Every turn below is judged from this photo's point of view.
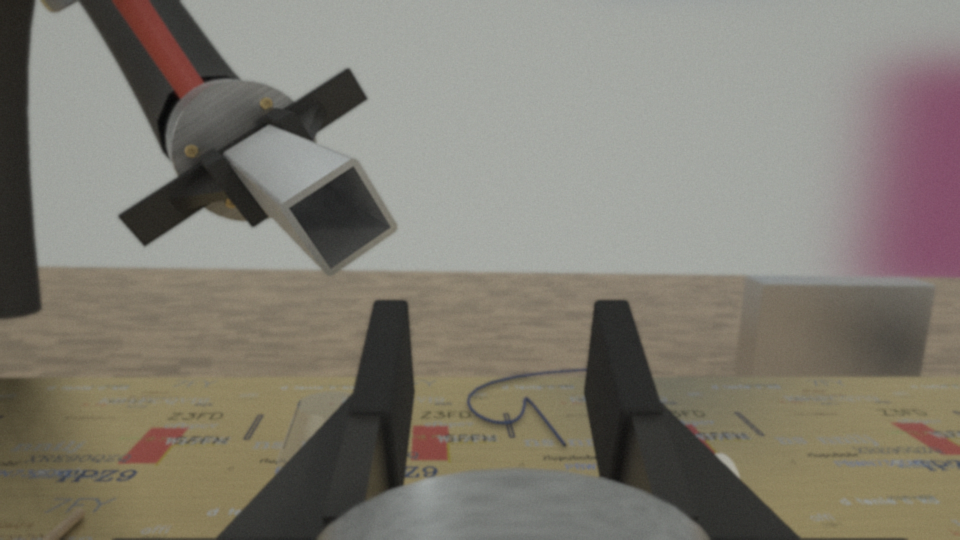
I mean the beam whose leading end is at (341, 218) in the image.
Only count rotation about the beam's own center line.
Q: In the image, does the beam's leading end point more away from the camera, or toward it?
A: Toward
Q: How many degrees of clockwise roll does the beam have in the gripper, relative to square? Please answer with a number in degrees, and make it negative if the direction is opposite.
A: 1
